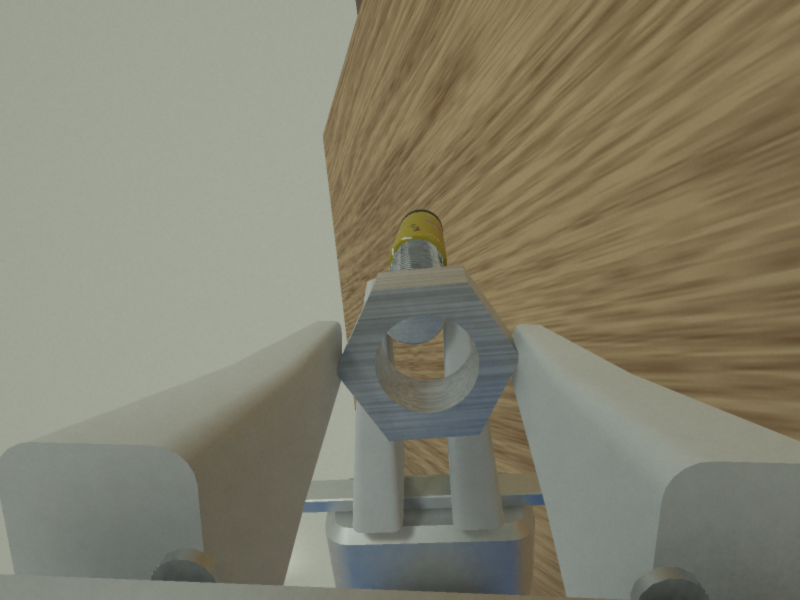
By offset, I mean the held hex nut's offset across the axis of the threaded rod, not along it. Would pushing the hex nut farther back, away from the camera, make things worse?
No
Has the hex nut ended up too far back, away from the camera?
No
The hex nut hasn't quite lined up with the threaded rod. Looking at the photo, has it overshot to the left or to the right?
It has overshot to the right.
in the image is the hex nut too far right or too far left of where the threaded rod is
too far right
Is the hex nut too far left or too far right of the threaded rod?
right
